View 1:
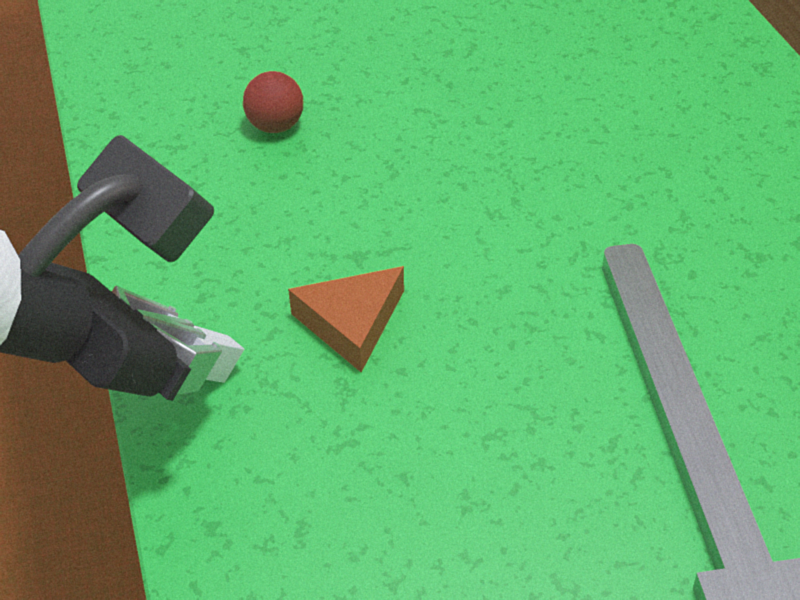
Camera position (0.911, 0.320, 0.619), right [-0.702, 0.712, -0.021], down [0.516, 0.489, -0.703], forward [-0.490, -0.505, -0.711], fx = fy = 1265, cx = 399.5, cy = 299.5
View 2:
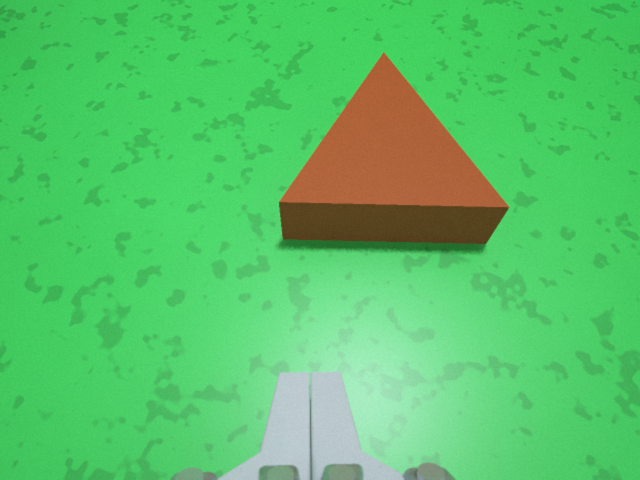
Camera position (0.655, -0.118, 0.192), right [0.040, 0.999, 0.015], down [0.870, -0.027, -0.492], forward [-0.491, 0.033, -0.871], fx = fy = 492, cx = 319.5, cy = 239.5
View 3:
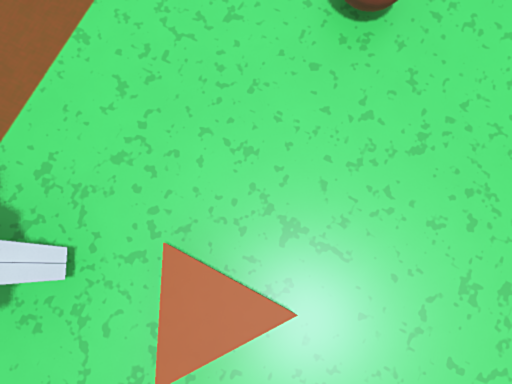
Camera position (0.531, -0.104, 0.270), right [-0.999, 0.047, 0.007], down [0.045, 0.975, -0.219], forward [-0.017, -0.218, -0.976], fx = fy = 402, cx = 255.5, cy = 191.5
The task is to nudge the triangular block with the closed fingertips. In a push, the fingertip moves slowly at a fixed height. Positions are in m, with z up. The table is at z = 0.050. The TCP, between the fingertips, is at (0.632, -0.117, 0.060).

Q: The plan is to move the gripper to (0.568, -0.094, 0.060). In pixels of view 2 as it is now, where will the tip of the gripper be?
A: (375, 204)

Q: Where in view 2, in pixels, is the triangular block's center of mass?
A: (385, 168)

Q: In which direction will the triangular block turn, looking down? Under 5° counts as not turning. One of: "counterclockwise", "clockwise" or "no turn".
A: no turn

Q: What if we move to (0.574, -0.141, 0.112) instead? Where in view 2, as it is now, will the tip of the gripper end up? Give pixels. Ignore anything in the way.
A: (194, 100)
